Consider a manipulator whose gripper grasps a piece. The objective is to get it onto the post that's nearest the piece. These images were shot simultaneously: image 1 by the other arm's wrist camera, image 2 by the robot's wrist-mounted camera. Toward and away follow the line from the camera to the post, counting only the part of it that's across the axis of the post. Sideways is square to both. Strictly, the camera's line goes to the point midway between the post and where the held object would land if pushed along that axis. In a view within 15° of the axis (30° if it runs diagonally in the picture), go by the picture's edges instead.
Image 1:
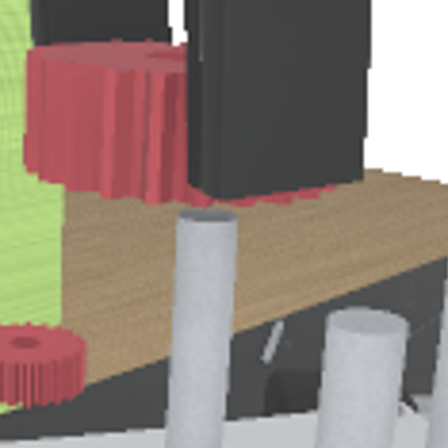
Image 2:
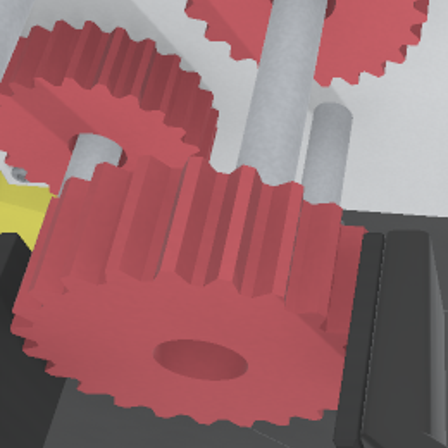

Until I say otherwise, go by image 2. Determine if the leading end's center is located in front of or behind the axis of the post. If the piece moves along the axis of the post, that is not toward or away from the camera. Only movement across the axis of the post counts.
In front
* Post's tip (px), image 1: [207, 215]
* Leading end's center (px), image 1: [181, 170]
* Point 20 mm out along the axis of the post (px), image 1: [214, 62]
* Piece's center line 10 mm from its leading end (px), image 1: [185, 91]
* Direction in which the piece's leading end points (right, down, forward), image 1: [-0.02, 0.97, 0.24]
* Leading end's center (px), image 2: [223, 257]
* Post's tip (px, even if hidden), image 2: [252, 237]
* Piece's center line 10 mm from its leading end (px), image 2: [208, 327]
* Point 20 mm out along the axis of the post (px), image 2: [225, 372]
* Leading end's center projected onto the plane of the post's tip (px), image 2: [232, 215]
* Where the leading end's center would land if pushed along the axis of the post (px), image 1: [179, 220]
